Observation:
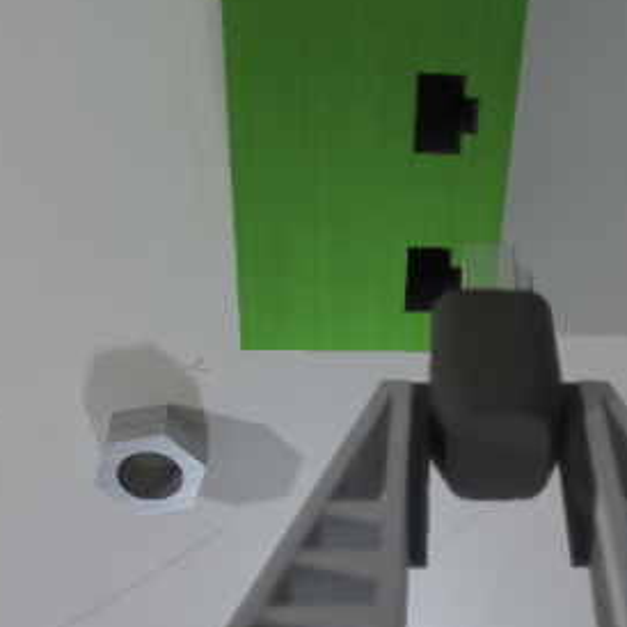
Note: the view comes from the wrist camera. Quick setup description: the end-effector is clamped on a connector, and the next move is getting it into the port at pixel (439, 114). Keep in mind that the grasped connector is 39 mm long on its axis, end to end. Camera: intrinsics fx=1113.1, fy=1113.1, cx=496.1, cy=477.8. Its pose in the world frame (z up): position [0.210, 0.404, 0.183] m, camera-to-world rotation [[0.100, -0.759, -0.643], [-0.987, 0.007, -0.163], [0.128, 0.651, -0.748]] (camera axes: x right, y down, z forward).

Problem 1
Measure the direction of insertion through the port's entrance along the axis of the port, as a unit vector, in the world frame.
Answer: [0.00, 0.00, -1.00]
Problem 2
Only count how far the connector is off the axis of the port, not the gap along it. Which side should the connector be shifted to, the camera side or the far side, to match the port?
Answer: The camera side, 9.7 mm.
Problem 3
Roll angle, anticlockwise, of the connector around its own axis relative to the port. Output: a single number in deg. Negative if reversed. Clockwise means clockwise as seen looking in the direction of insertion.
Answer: 4
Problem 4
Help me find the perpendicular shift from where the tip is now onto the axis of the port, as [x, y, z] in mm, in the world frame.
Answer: [9.0, 4.0, 0.0]
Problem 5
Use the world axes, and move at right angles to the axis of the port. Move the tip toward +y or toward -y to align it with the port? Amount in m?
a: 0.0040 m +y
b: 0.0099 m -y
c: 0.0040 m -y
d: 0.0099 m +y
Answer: a
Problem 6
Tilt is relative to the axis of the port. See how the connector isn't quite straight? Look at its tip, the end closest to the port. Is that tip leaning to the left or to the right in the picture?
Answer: Right
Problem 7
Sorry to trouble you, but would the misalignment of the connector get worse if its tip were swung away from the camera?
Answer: Yes
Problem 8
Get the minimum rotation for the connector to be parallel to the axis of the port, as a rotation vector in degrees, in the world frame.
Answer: [6, -3, 0]
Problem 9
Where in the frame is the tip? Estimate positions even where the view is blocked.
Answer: (487, 283)
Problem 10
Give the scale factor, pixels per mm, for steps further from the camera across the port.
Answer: 6.6
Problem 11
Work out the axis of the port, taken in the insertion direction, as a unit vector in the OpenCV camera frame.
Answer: [-0.13, -0.65, 0.75]
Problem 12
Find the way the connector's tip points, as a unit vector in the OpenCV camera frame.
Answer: [-0.03, -0.60, 0.80]
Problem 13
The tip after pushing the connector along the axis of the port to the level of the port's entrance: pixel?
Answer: (461, 173)
